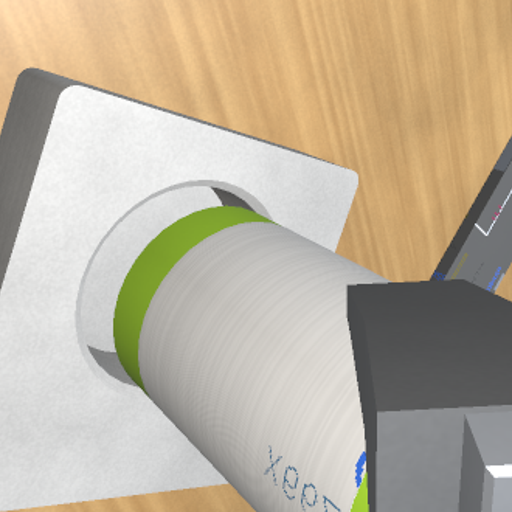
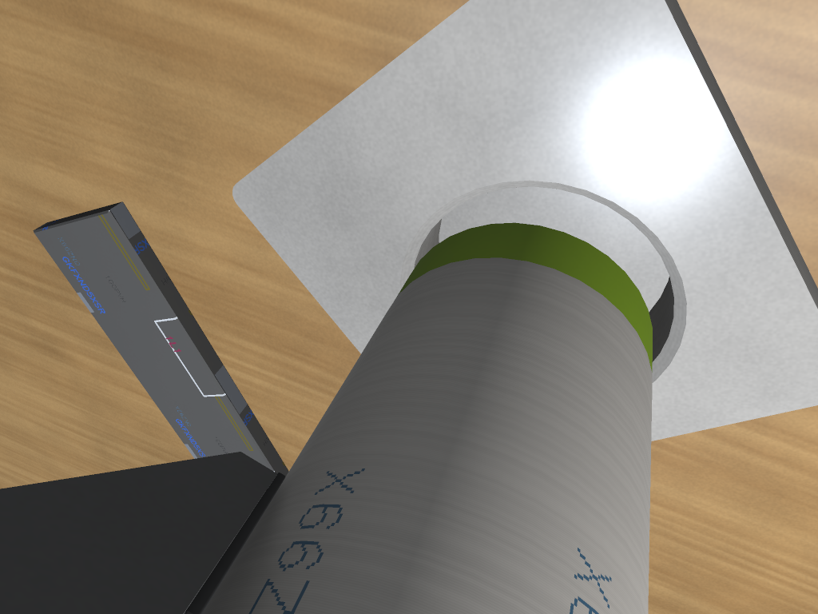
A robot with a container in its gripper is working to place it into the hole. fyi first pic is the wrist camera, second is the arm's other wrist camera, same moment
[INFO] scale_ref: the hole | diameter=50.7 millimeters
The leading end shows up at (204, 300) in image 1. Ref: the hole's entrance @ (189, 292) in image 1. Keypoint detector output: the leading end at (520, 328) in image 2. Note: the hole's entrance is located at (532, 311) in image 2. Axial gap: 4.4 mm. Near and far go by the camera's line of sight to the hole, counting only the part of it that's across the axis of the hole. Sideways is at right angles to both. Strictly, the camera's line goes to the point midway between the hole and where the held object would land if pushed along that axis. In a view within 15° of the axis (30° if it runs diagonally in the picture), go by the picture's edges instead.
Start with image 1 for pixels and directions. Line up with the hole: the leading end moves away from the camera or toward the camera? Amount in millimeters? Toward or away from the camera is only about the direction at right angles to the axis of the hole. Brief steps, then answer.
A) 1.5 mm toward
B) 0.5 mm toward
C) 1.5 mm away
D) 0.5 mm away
Image 1: leading end at (204, 300), hole at (189, 292)
Image 2: leading end at (520, 328), hole at (532, 311)
Let g be the gap along the axis, d the offset away from image 1's camera, and s the offset downward in image 1
s ≈ -0.7 mm
In image 1 it looks 4.0 mm out along the axis: 0.63 g + 0.78 d = 4.0
In image 2 it looks -1.2 mm across the axis (right is positive): -0.94 d - 0.34 s = -1.2
Solving: g = 4.5 mm, d = 1.5 mm
Answer: A
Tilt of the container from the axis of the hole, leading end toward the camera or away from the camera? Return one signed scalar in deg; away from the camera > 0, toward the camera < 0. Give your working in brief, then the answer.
If it were straight, the container would be seen about 40° from end-on
It's seen about 40° from end-on
Its back end leans 40 - 40 = 0°
Answer: 0
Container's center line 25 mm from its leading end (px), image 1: (268, 347)
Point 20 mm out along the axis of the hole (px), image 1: (236, 328)
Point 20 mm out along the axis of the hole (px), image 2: (512, 379)
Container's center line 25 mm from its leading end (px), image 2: (492, 420)
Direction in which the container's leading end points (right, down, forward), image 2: [0.33, -0.56, 0.76]
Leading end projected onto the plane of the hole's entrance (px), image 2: (524, 314)
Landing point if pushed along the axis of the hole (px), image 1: (195, 293)
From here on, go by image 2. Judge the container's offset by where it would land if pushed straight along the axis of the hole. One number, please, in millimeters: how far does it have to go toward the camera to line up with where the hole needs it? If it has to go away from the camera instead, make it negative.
+1.2 mm
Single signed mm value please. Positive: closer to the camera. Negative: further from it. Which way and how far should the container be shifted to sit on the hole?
1.2
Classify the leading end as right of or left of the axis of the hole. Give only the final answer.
Left
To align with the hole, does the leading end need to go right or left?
Right
